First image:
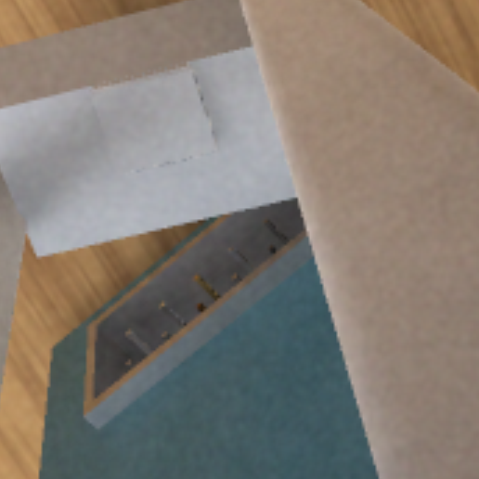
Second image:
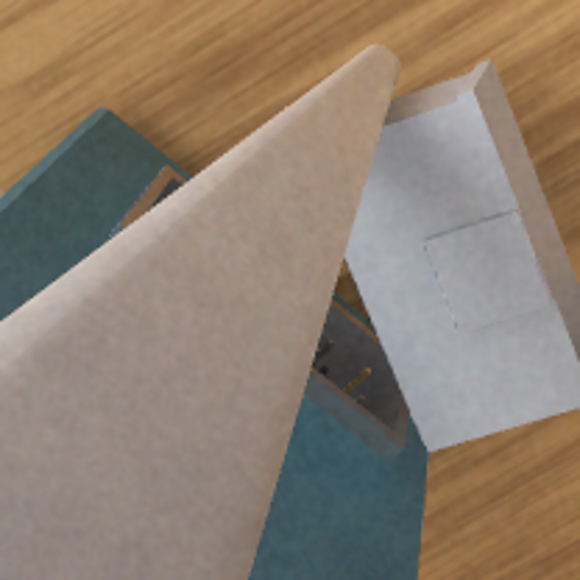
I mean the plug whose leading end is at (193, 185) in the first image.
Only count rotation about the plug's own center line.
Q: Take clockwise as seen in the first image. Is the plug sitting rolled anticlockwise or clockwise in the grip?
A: Clockwise
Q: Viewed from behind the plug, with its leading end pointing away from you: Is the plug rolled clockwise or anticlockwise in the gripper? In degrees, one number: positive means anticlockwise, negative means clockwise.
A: -8
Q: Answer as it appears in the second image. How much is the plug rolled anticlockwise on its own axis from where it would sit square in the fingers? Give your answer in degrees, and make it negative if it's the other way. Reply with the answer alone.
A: -8
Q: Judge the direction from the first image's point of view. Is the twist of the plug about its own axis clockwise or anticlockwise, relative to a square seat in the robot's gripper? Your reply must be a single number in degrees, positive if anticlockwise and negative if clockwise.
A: -8
